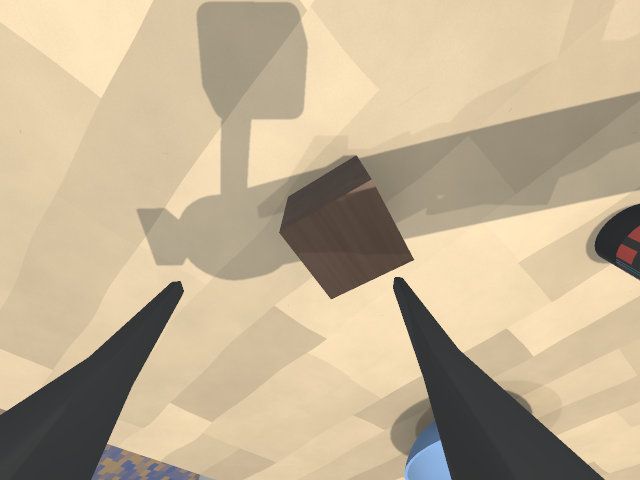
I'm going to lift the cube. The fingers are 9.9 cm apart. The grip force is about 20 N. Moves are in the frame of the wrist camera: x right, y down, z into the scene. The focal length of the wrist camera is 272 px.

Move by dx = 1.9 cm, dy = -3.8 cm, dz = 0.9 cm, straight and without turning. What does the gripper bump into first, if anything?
The cube

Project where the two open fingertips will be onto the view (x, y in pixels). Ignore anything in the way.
(229, 208) and (425, 204)

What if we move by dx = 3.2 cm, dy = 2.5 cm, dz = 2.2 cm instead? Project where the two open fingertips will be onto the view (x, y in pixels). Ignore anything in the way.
(261, 325) and (441, 321)

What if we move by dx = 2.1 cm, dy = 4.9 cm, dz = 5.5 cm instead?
(254, 345) and (402, 342)
